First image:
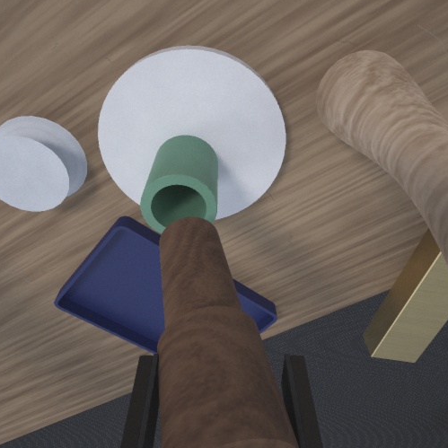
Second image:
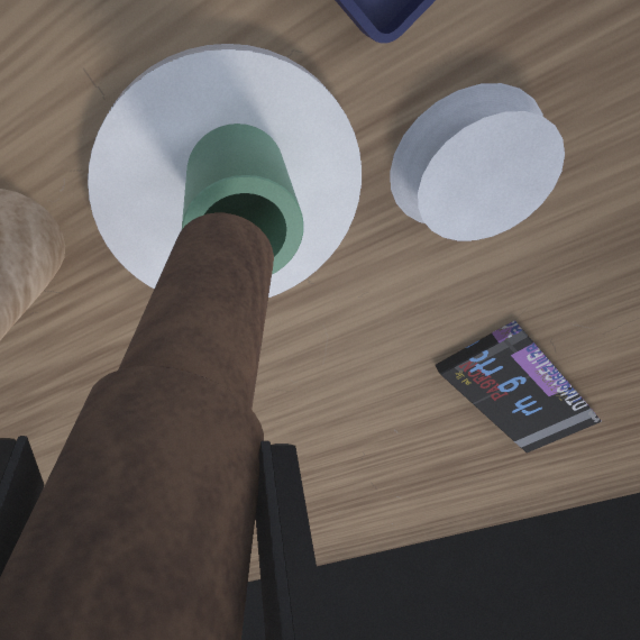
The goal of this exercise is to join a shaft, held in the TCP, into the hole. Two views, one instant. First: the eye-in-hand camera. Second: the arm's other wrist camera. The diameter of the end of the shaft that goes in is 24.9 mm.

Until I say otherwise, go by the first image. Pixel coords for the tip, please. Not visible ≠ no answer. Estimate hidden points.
[189, 239]
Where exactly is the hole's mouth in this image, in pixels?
[178, 208]
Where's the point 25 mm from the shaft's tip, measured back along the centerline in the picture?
[196, 280]
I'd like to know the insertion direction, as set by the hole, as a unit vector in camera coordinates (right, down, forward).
[0.00, -0.50, 0.87]
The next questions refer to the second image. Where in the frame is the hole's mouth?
[242, 234]
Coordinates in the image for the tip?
[224, 252]
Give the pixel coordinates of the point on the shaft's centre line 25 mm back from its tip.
[205, 319]
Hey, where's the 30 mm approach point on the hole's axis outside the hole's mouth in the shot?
[249, 298]
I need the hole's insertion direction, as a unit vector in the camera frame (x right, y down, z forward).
[0.01, -0.62, 0.78]
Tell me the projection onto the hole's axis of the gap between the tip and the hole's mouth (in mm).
16.7
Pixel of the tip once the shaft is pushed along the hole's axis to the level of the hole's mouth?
[223, 220]
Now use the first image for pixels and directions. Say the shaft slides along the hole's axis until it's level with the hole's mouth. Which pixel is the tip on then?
[191, 215]
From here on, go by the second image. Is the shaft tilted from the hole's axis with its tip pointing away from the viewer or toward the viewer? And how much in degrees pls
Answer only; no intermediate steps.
1° toward
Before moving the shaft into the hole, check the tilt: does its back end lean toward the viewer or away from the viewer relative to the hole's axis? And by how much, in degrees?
1° away
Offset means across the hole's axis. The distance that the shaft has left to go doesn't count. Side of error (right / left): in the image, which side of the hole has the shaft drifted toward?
Left
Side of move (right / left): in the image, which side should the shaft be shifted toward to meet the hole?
Right
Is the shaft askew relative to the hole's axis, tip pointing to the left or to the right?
right
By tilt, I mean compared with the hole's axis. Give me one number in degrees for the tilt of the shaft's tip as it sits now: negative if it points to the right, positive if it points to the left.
-11°
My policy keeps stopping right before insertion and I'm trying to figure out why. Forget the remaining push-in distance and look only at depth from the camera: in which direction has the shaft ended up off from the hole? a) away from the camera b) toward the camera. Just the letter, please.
b
